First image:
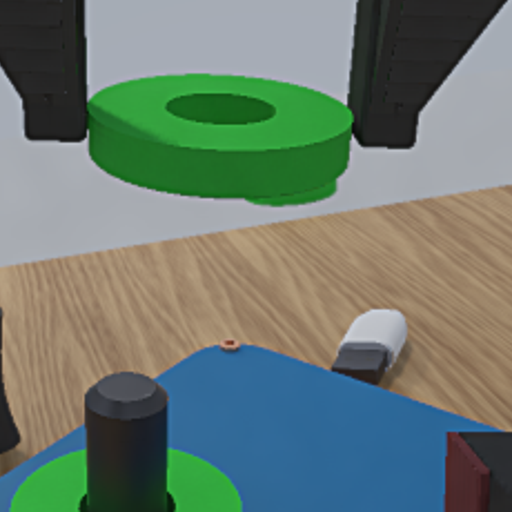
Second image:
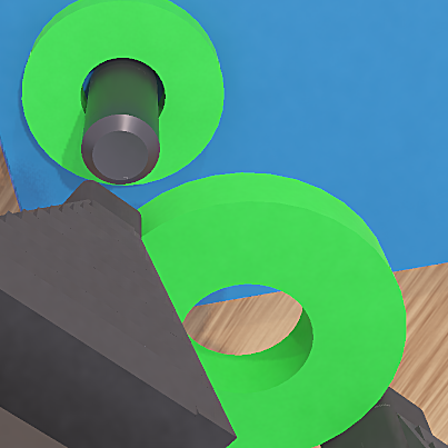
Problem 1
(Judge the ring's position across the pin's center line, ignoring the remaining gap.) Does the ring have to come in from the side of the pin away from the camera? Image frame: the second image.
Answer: Yes
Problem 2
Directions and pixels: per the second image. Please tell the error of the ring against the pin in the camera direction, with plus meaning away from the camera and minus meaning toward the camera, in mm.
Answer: +3.6 mm
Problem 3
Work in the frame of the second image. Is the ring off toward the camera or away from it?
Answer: away
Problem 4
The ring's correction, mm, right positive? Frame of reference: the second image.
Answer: -15.9 mm
